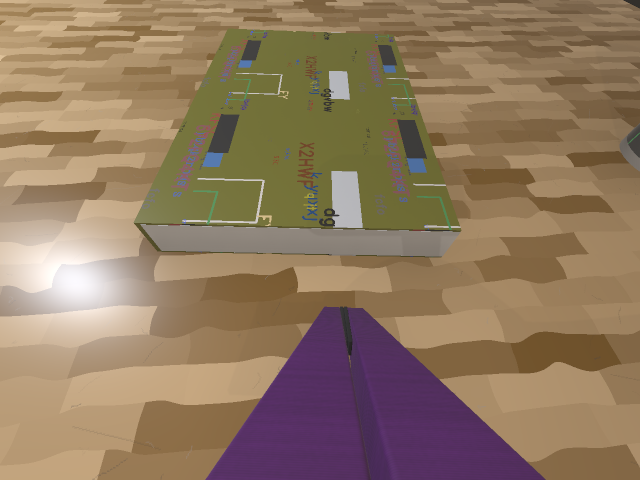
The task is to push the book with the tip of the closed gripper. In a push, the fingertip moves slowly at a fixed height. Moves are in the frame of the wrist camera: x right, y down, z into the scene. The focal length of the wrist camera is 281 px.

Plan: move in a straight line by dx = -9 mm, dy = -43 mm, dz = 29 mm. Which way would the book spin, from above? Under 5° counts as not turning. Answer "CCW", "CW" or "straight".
straight

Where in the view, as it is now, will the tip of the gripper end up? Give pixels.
[318, 203]
